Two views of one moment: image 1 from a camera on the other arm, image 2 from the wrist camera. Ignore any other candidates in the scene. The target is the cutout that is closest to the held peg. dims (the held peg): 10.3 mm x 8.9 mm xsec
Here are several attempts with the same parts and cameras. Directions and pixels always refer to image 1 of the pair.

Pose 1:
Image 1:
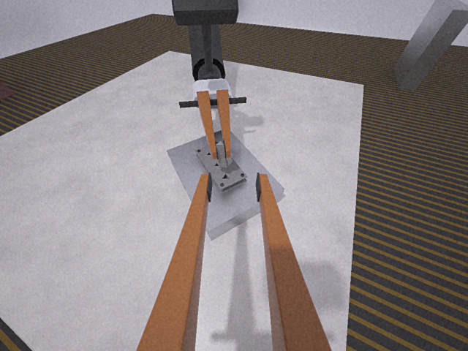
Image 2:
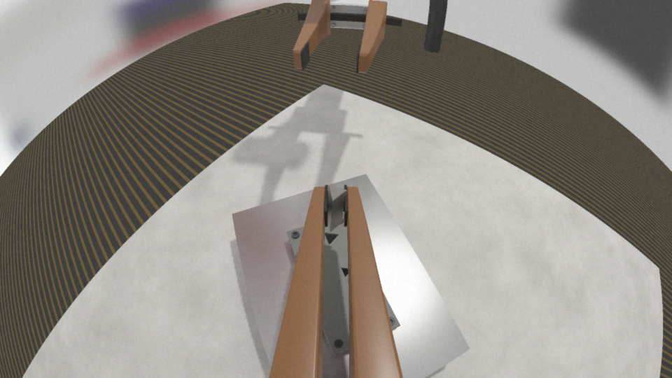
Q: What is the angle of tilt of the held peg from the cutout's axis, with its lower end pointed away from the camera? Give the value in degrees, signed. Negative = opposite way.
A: -6
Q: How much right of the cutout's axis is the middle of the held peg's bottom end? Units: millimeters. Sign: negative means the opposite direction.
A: -1.6
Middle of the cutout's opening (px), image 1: (225, 176)

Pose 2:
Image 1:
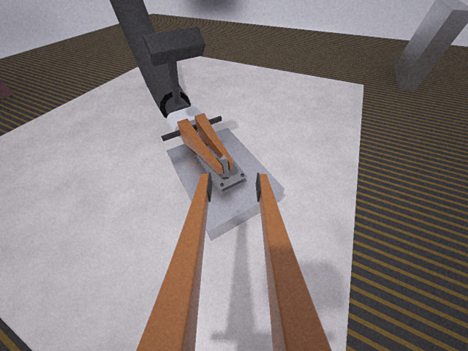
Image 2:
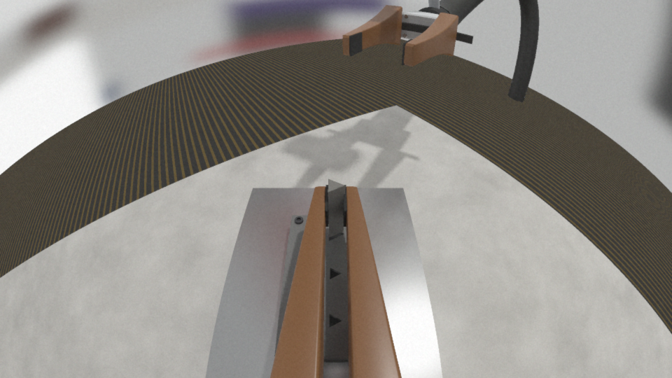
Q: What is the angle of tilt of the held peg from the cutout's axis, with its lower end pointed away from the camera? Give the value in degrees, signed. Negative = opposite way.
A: 0
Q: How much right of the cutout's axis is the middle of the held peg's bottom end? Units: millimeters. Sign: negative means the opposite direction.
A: 0.0
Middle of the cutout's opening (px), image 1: (225, 176)

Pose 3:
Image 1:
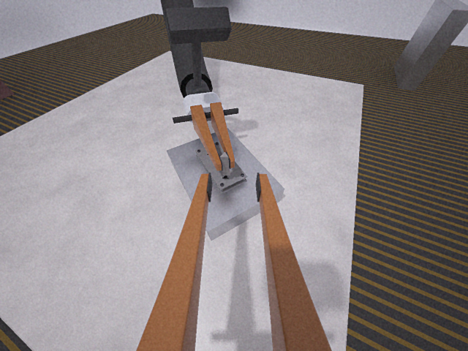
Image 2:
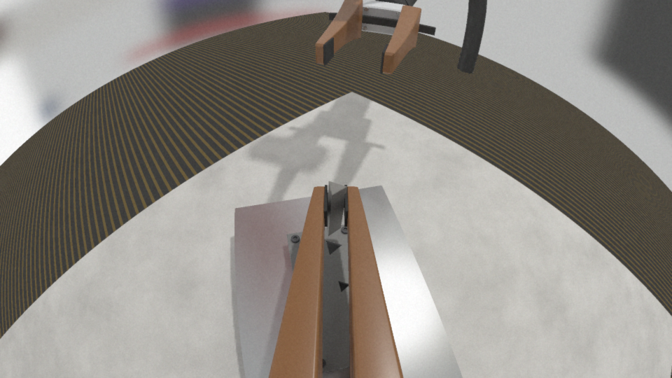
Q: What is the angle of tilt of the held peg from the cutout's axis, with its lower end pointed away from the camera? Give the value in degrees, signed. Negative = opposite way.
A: 1
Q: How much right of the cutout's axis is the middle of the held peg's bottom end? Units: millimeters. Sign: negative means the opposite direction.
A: 2.2
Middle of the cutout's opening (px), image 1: (225, 176)

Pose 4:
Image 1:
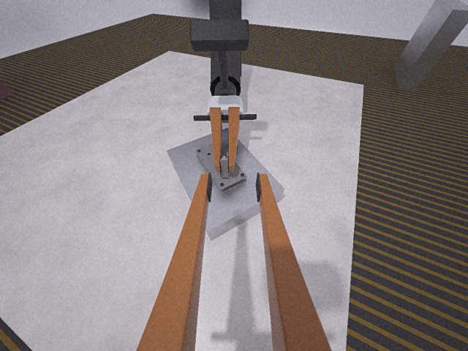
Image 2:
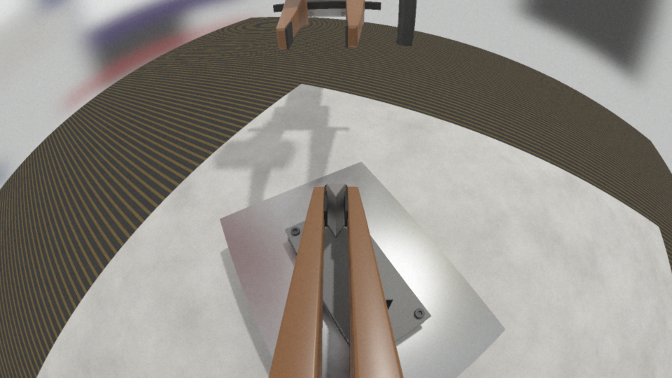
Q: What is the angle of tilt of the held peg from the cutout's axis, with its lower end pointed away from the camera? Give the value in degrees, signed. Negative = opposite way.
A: 0
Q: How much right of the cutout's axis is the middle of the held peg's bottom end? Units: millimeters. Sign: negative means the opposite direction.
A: -0.1
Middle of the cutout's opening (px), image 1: (225, 176)

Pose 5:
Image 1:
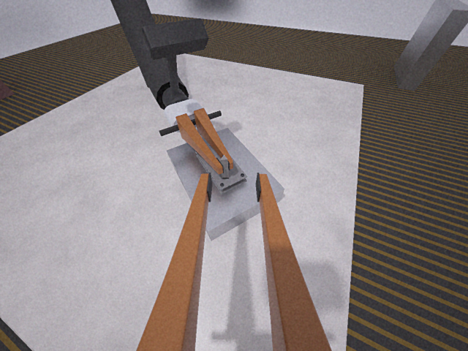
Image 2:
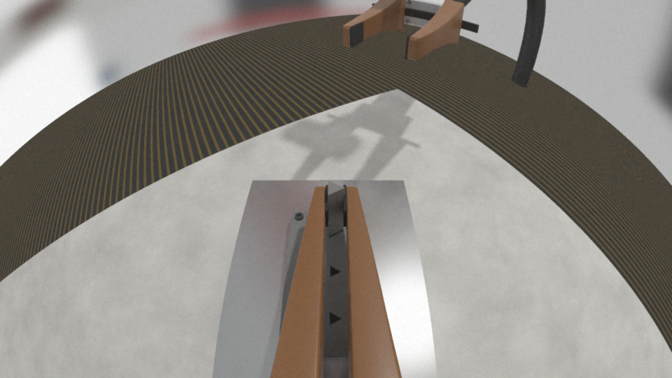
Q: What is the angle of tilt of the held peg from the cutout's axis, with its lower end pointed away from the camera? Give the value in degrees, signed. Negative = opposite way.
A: 0
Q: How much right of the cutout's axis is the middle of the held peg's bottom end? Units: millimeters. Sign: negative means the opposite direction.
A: 0.0
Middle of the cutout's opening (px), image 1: (225, 176)
